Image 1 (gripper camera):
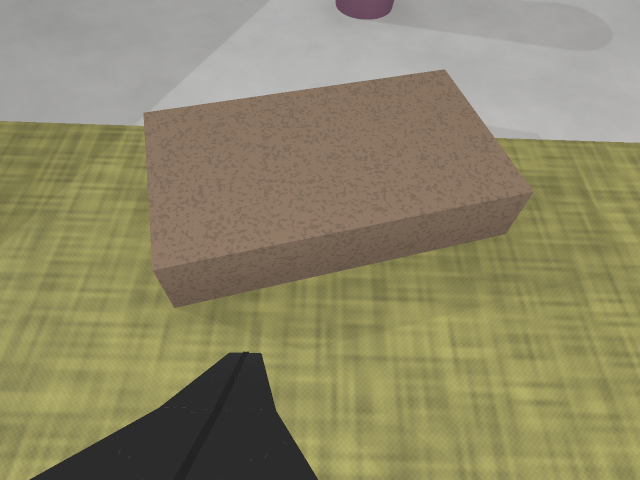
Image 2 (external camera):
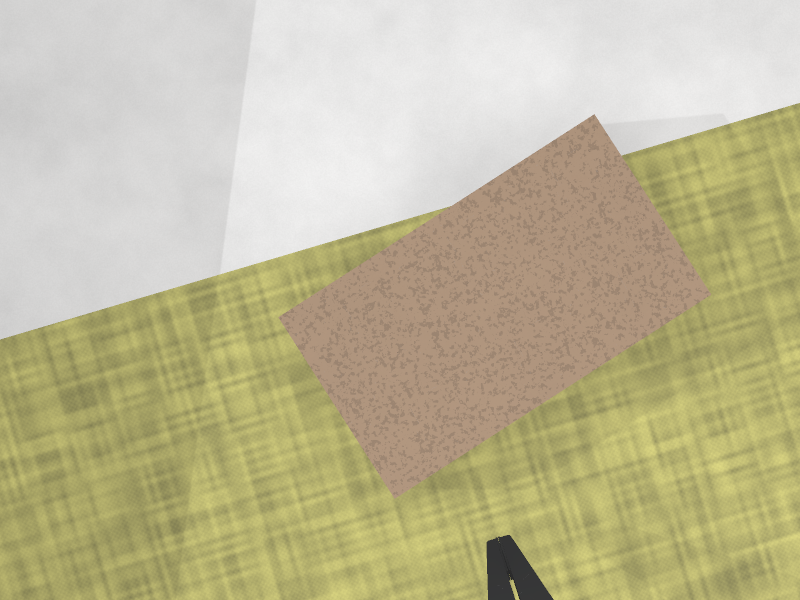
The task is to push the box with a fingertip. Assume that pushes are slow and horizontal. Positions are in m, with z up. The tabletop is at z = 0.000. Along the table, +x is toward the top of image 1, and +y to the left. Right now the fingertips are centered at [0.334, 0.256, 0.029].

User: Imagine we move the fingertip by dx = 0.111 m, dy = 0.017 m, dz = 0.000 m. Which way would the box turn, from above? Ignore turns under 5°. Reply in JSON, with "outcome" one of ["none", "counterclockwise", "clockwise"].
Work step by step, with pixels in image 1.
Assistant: The push goes from [246, 362] to [234, 159].
In image 1, it goes mostly up.
The center of mass is at [326, 174]. Projected to the push's height, it's at [327, 159].
The push's line passes left of the center of mass.
Pushing up, left of the center of mass, turns it clockwise.
Answer: {"outcome": "clockwise"}

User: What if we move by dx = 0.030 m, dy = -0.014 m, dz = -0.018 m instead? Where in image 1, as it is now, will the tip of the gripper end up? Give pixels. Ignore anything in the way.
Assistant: [286, 312]

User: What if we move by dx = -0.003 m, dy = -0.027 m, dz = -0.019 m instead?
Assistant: [313, 383]

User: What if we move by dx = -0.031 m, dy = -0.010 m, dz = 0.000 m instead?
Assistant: [264, 451]

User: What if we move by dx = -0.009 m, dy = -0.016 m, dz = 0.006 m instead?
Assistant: [285, 380]
